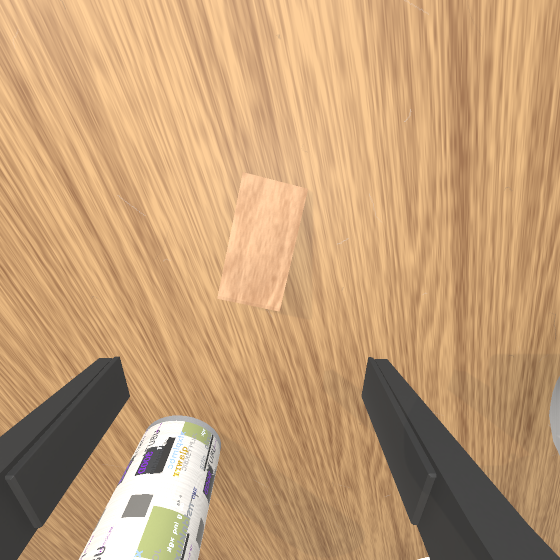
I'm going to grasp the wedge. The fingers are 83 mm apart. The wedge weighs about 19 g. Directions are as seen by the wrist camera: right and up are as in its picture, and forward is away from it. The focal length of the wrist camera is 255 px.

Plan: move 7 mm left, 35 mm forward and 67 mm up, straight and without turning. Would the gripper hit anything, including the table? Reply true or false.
false

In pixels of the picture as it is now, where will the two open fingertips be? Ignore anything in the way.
(156, 211) and (326, 213)

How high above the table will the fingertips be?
27 mm

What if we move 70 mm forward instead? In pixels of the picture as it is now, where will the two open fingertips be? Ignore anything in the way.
(194, 333) and (327, 334)

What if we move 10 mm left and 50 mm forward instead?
(164, 341) and (316, 342)
